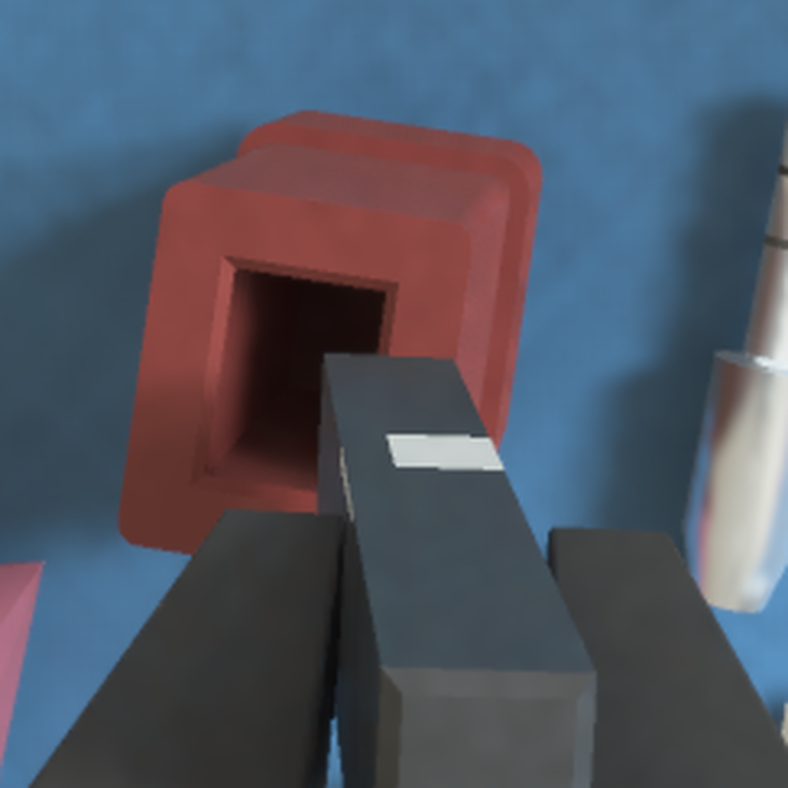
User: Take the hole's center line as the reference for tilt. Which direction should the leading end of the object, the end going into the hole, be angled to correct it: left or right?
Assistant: right
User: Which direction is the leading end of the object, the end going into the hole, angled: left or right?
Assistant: left
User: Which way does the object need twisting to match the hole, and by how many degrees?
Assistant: Clockwise, 5°
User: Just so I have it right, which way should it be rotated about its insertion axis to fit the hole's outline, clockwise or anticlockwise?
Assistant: Clockwise
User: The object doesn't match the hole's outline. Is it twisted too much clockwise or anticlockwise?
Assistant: anticlockwise
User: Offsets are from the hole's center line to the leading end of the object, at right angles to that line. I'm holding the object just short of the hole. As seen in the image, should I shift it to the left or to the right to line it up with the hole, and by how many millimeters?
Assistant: To the left, 8 mm
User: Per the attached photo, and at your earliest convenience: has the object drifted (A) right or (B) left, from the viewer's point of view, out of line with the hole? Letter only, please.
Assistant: A
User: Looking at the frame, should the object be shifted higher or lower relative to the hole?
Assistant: Higher
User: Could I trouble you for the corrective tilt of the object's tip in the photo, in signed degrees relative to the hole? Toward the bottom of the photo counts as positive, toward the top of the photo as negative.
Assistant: +2°
